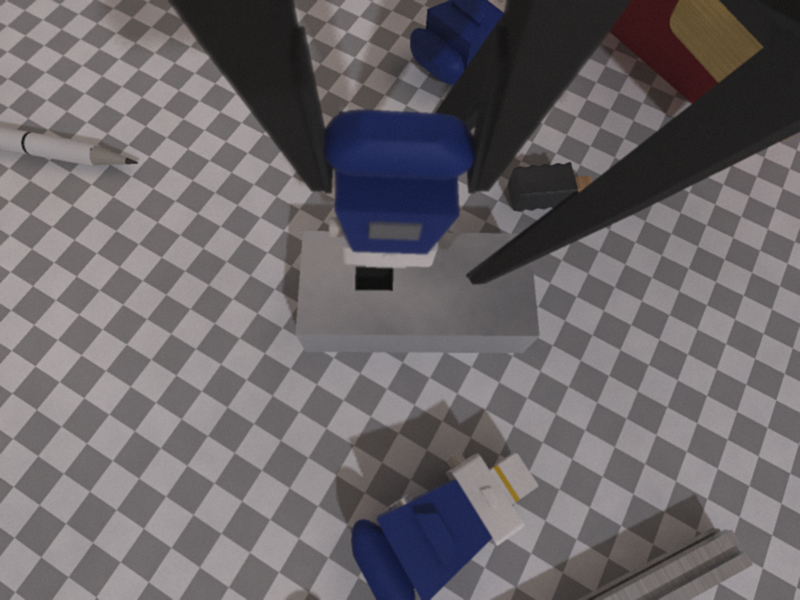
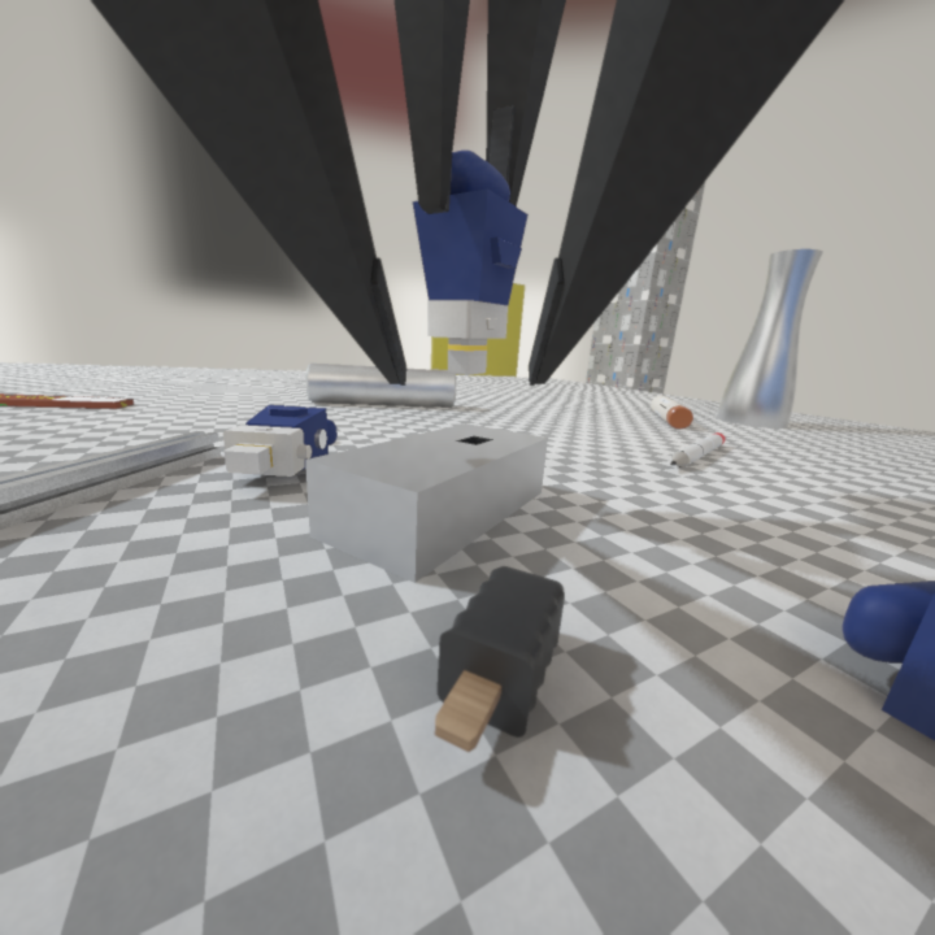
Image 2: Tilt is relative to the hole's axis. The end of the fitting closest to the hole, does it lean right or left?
It leans right.
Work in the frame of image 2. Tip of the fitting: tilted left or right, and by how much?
Right by 1.6°
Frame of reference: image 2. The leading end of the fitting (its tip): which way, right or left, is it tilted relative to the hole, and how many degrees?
Right, 1.6°
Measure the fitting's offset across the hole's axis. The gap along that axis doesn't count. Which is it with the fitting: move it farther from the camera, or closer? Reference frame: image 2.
Move it farther from the camera, 2.1 mm.
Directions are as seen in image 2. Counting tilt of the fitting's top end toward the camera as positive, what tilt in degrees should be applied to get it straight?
-2.5°
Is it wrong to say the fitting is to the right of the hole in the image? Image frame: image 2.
Yes
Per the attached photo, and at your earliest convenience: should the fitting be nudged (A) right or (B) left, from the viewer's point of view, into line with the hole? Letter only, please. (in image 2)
A
